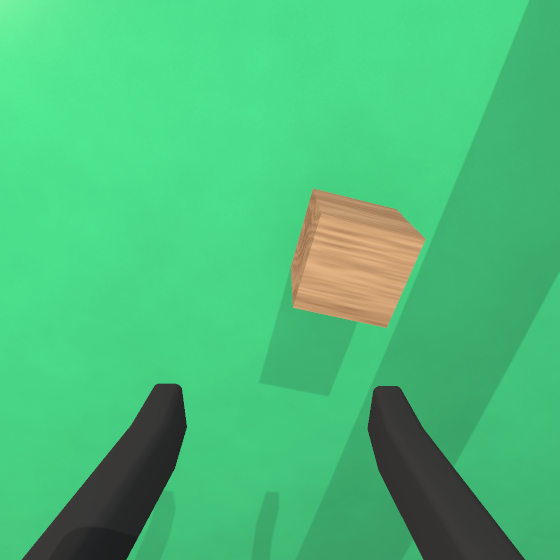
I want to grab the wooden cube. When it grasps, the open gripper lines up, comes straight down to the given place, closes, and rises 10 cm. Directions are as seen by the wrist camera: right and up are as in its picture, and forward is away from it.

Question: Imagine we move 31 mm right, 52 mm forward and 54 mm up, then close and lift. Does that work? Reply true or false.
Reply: true

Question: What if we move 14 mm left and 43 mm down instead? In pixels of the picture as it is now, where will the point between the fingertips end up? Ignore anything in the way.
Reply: [236, 539]

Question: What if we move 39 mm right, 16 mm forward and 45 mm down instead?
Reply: [384, 516]

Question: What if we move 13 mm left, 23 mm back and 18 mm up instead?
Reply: [229, 371]

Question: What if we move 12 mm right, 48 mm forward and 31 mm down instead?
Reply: [305, 442]

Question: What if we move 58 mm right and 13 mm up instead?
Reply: [455, 368]

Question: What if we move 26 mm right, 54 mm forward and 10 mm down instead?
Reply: [334, 391]

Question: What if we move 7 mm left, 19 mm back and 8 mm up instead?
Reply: [253, 403]
